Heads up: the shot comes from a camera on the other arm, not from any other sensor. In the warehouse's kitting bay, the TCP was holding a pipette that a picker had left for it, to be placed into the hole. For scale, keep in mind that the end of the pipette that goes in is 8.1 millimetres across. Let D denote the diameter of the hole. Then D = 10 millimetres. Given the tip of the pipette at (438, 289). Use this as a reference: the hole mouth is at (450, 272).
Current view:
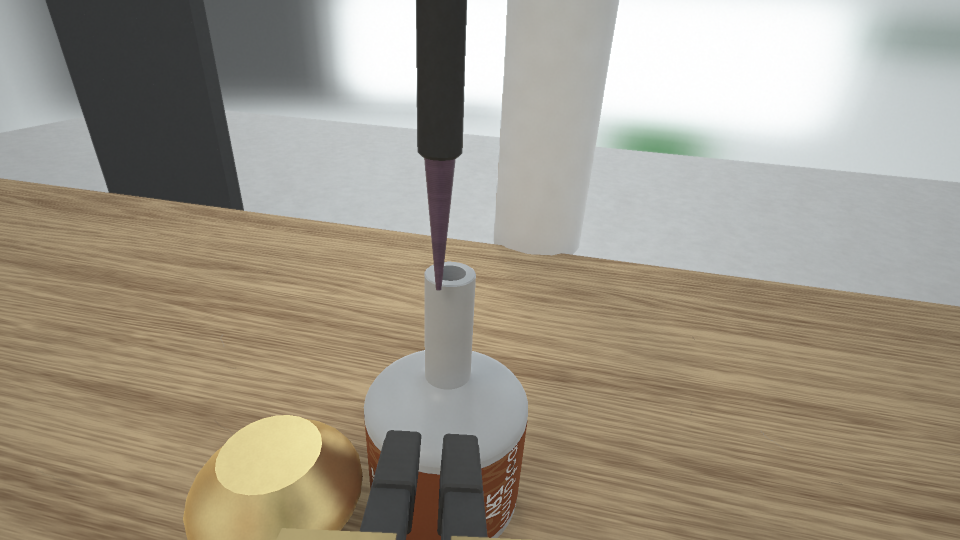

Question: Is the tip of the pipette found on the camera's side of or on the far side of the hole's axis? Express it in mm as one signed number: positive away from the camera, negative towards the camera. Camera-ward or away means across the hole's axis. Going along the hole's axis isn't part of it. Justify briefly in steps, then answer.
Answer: Tip at (438, 289), hole at (450, 272)
Gap along the axis ≈ 0.2 mm
Pushed straight in, it lands at (438, 289)
Its miss has a component of 17.0 px towards the camera
Scale that way ≈ 1.63 px/mm
Offset = 17.0 / 1.63 = 10.4 mm
=> -10.4
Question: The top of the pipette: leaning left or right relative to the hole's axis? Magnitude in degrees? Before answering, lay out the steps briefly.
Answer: Tip at (438, 289)
50 mm back along its center line: (440, 112)
If it were straight, that would be at (440, 112)
The difference has a component of 0.2 px left
At about 4.12 px/mm, that's 0.2 / 4.12 = 0.0 mm
Its top leans asin(0.0 / 50) = 0° that way
=> 0°
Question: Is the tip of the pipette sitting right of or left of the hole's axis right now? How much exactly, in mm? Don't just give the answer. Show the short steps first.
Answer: Tip at (438, 289), hole at (450, 272)
Gap along the axis ≈ 0.2 mm
Pushed straight in, it lands at (438, 289)
Its miss has a component of 11.3 px left
Scale that way ≈ 3.31 px/mm
Offset = 11.3 / 3.31 = 3.4 mm
=> 3.4 mm left
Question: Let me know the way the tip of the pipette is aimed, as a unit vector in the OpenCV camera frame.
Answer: [-0.05, 0.88, 0.48]
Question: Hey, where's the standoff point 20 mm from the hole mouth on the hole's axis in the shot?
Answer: (451, 213)
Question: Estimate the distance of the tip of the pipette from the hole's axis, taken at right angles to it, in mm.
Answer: 10.9
